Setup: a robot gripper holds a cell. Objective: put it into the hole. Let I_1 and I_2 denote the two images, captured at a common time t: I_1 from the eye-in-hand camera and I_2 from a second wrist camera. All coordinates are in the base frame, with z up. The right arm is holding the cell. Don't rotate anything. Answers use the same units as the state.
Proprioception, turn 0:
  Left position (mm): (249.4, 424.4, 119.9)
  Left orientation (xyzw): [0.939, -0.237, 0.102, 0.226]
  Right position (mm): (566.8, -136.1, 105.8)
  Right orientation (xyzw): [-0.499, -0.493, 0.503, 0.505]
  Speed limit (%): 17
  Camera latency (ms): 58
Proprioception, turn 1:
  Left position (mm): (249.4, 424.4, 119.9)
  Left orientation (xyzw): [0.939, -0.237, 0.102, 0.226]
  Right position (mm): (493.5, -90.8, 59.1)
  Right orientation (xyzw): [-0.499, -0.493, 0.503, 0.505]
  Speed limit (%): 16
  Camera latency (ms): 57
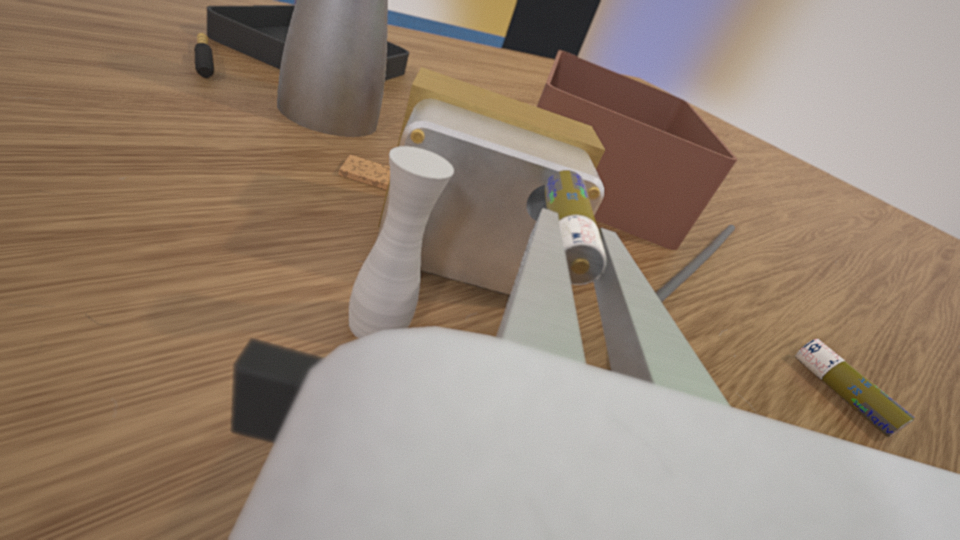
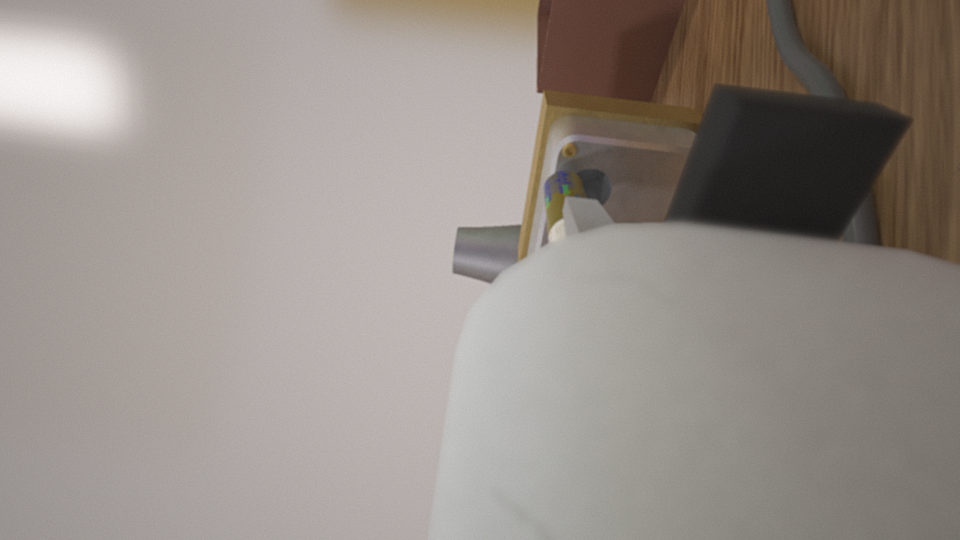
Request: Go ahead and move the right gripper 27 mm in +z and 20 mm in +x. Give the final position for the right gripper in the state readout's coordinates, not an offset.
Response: (513.5, -90.8, 86.1)
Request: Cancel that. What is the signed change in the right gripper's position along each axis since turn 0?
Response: (-73.3, 45.3, -46.7)
